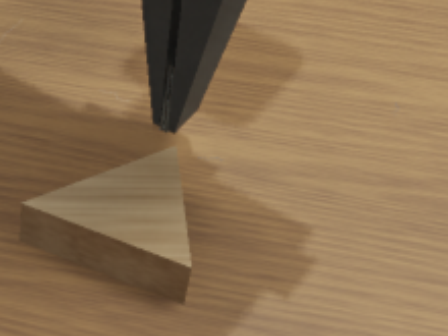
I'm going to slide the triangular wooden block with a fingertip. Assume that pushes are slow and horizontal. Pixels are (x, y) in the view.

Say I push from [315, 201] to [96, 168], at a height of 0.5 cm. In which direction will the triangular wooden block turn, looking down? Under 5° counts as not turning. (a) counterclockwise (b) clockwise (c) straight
a
